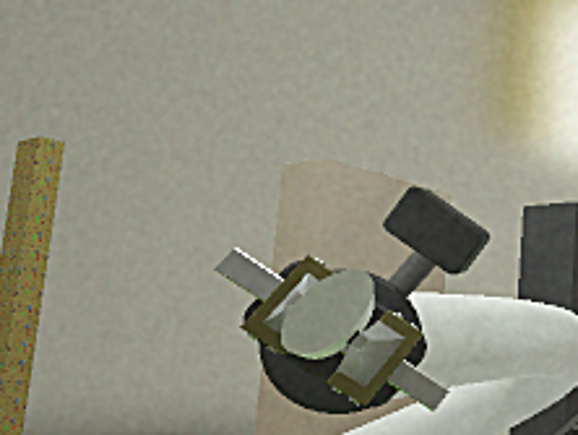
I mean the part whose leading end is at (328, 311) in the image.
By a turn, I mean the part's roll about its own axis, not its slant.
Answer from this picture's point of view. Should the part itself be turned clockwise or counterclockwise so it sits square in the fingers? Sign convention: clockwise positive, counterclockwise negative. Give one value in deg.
-5.3
